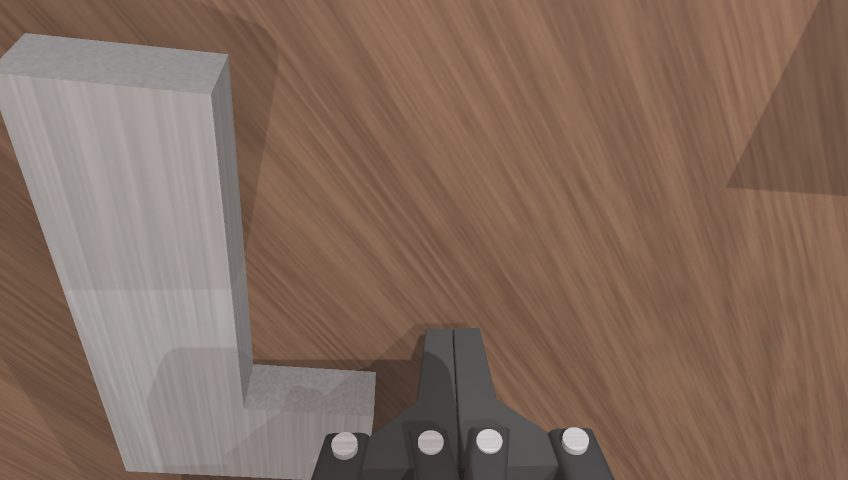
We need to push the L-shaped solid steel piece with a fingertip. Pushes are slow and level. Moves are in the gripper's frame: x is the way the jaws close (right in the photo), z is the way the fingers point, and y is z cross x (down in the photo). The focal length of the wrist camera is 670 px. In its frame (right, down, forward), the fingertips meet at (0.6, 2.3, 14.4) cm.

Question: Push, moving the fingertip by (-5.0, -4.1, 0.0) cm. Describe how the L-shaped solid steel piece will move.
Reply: It slides, and turns counterclockwise by about 20° (seen from above).

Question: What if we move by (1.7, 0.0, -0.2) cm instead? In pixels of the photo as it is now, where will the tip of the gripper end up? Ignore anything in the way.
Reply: (532, 351)
